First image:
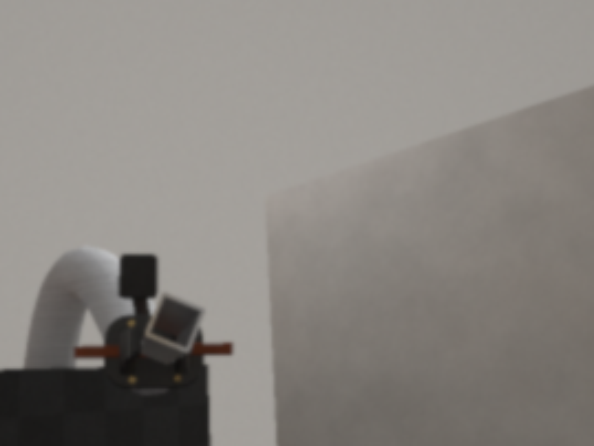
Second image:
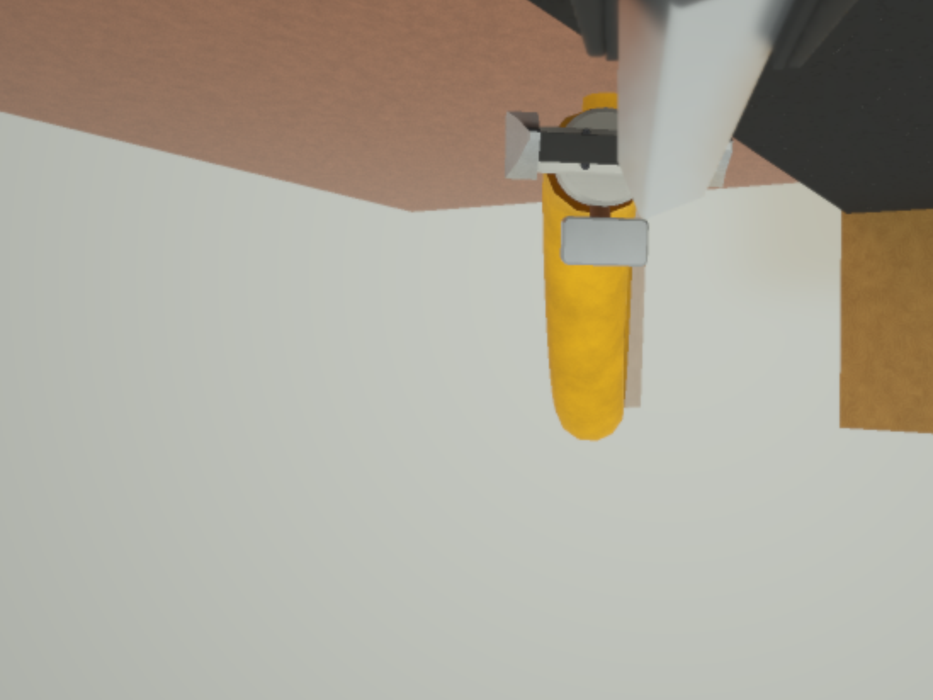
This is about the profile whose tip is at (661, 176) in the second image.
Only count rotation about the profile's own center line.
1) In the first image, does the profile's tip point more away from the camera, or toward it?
toward
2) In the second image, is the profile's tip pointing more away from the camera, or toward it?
away
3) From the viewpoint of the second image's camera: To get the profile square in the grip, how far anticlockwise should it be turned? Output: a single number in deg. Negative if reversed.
-23
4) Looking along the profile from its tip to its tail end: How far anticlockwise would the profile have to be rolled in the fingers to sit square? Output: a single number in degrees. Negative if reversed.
+23
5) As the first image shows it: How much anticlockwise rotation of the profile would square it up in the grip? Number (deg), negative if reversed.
+23
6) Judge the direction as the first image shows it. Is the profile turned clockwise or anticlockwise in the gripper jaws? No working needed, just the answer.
clockwise
